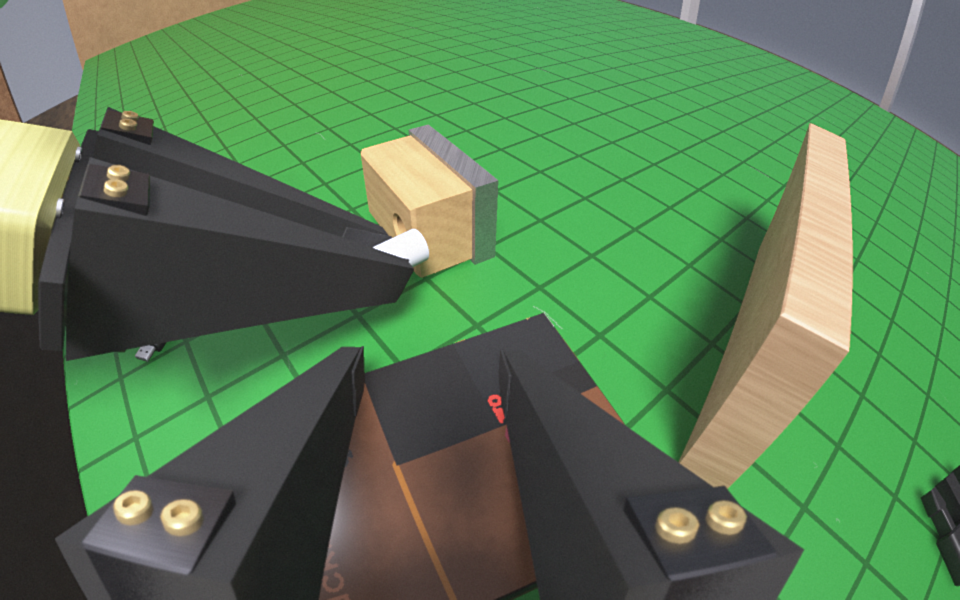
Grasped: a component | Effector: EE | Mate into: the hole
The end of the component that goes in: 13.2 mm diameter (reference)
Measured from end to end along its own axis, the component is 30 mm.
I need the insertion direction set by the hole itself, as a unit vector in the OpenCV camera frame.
[0.86, -0.36, 0.35]
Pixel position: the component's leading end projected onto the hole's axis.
x=398, y=232
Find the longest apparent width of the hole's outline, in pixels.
32
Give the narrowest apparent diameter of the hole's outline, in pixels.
9
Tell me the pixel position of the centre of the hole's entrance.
x=400, y=231
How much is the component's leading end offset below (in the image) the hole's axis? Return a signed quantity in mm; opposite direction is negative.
7.7
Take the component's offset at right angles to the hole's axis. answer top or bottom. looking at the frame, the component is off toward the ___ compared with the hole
bottom
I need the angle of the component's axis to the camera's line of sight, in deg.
67
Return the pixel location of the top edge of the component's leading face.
x=412, y=229
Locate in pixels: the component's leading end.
x=419, y=244
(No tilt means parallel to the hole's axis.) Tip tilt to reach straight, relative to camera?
6° toward the camera.
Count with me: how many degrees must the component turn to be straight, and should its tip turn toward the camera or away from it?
6 degrees, toward the camera.
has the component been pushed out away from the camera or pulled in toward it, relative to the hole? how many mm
pulled in toward the camera, 21.3 mm
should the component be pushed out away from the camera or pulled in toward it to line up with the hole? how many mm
pushed out away from the camera, 21.3 mm
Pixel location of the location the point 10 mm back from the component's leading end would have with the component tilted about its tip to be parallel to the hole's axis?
x=395, y=253
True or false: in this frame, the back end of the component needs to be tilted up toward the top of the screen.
True
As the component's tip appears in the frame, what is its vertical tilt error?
Tip tilted up
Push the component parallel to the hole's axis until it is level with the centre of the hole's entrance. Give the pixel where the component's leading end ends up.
x=421, y=244
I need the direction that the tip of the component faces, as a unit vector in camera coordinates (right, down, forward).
[0.79, -0.44, 0.43]
